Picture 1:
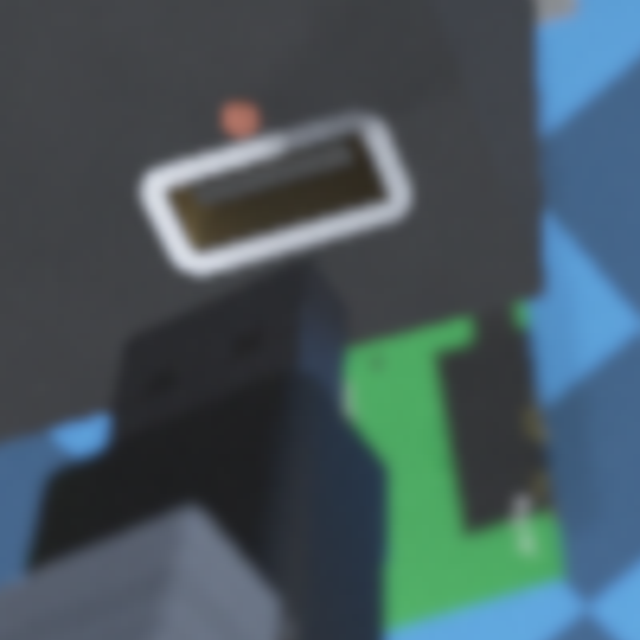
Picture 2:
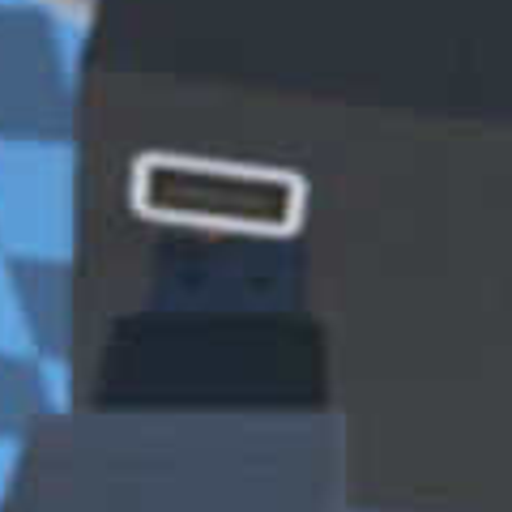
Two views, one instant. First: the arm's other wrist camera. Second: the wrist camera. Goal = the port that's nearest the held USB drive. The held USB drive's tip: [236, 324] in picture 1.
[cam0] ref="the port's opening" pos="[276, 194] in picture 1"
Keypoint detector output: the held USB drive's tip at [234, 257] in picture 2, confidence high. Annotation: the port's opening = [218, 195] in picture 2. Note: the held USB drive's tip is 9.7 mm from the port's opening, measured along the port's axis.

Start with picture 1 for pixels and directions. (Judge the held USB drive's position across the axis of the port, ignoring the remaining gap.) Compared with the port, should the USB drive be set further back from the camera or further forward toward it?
Further forward

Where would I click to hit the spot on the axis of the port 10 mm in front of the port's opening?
[259, 291]

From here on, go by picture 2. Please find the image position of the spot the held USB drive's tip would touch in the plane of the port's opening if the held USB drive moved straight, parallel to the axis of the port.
[244, 182]

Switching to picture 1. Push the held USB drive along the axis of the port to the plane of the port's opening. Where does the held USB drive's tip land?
[254, 228]

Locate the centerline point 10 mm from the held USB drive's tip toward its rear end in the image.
[220, 447]

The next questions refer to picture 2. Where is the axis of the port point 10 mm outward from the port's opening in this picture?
[206, 272]

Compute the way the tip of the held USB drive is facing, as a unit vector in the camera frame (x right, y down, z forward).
[0.00, -0.61, 0.79]

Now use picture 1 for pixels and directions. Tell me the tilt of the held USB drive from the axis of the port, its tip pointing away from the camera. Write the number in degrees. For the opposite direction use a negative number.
-3

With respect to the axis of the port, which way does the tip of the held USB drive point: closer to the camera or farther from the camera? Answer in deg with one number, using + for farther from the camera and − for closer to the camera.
-3

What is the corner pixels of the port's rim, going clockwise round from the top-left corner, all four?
[158, 187], [363, 127], [394, 200], [193, 258]

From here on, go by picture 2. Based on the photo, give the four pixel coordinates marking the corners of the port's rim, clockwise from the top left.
[148, 162], [293, 182], [286, 226], [144, 207]

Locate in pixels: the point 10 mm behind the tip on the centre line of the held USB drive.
[222, 339]

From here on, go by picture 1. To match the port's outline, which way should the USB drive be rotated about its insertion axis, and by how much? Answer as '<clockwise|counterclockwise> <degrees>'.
clockwise 10

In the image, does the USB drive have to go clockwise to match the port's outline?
Yes.
